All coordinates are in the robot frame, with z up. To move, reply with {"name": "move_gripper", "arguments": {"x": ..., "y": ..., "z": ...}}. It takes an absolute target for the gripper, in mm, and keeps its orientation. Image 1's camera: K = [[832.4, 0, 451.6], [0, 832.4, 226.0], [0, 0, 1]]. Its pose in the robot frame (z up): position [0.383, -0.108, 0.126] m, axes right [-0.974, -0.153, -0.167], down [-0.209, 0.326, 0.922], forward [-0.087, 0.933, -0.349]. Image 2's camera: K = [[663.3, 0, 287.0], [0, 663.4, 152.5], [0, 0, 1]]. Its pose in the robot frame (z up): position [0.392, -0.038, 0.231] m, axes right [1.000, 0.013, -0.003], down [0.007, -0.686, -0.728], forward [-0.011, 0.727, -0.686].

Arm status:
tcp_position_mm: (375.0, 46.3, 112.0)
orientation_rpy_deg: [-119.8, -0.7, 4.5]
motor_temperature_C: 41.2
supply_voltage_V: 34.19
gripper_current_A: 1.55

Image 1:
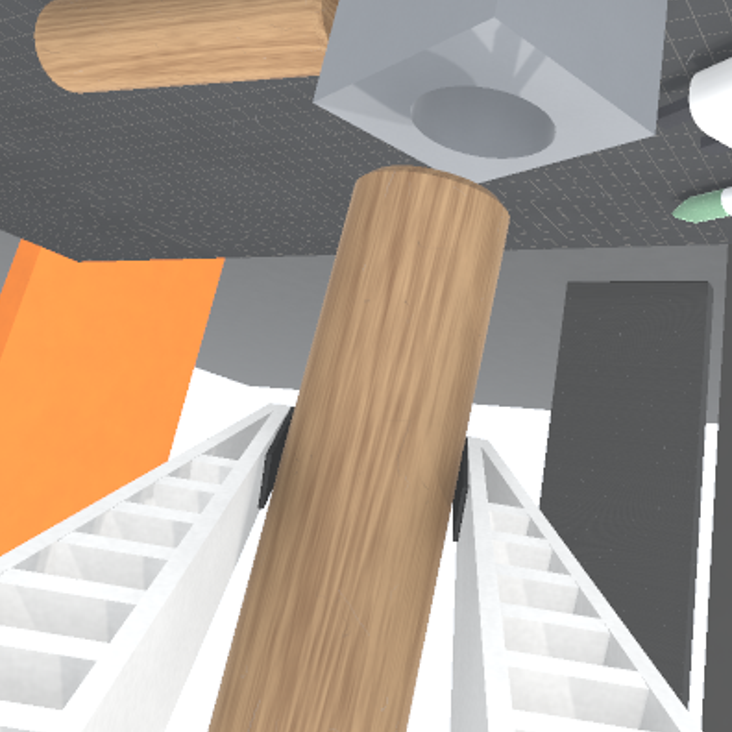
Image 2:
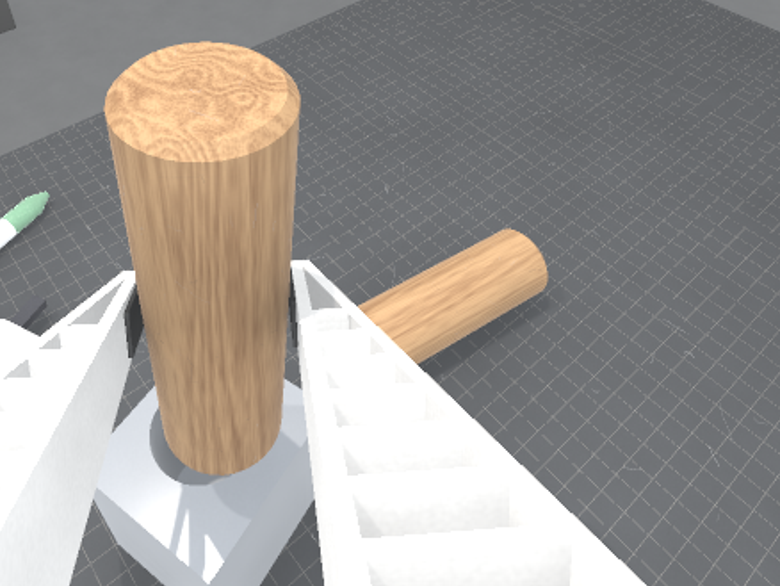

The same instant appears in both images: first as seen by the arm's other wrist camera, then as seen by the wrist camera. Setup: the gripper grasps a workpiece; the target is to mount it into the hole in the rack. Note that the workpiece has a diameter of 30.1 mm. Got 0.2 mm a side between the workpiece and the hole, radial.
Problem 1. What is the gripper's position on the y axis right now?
46.3

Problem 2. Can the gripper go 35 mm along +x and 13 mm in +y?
{"name": "move_gripper", "arguments": {"x": 410.0, "y": 59.3, "z": 112.0}}
